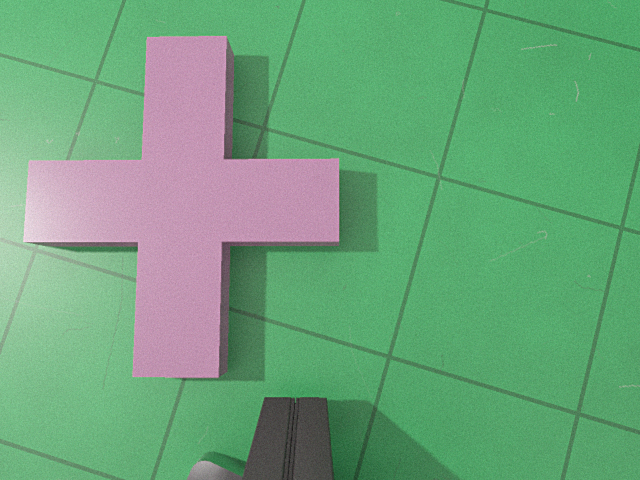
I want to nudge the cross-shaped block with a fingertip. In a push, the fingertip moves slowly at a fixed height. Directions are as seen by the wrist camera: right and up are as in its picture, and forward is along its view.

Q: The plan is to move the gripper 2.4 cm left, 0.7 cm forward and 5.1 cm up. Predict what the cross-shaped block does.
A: It slides along with almost no turn.

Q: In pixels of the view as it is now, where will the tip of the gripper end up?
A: (209, 225)
